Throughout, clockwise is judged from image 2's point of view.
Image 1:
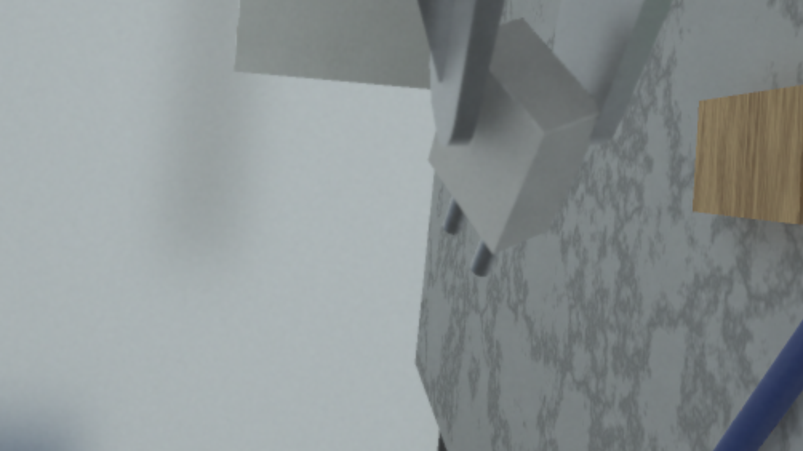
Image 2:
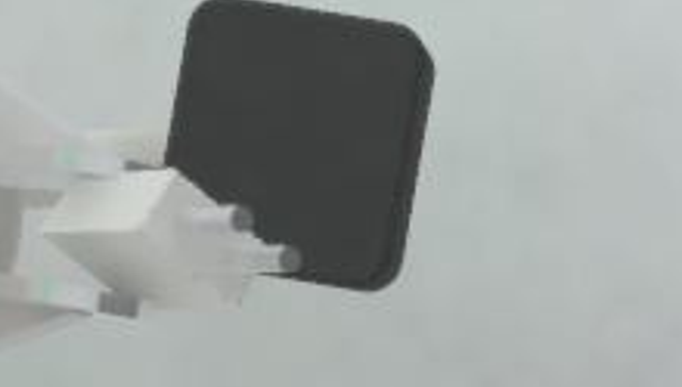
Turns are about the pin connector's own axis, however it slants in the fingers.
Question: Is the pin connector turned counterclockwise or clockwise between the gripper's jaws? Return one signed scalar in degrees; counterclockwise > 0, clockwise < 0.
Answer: -25

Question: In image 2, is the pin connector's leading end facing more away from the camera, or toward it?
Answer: Toward
